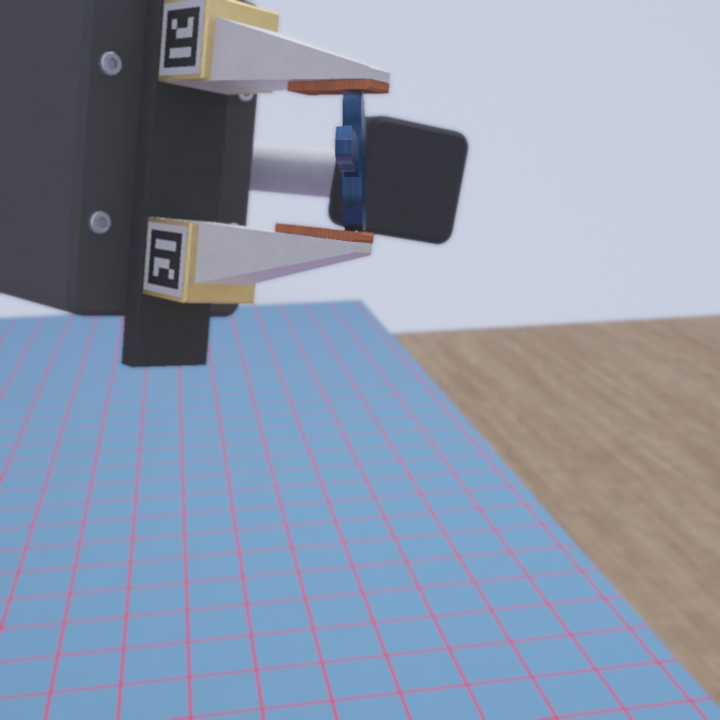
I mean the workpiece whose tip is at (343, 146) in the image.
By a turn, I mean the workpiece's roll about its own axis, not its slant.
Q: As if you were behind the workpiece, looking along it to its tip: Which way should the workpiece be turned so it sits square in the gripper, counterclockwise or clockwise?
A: Counterclockwise

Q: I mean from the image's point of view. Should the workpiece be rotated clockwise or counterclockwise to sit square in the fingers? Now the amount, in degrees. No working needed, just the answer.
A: 6° clockwise

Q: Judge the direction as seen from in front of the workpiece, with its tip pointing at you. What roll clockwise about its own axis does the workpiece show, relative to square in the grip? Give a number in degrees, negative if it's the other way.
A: -6

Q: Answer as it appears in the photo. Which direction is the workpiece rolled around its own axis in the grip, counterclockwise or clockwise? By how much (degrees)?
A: 6° counterclockwise
